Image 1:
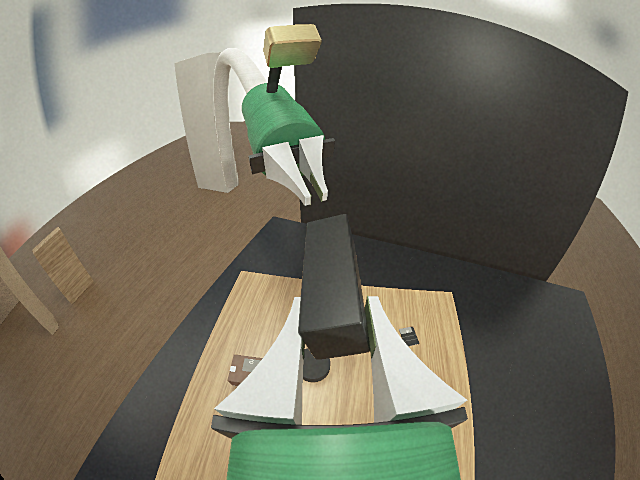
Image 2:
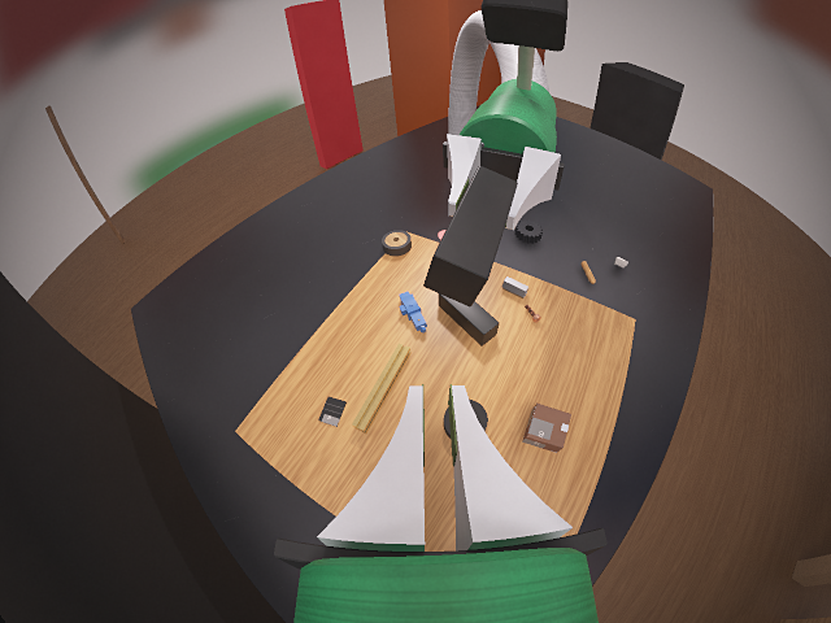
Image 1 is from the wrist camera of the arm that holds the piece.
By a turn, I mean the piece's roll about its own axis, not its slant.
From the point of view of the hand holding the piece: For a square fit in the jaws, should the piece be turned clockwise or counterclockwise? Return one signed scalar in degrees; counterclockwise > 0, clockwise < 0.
-15

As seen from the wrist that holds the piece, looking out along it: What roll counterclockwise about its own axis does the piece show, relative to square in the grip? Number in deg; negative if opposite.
15

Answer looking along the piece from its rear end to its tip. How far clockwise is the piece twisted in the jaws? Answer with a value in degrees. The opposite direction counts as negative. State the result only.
-15
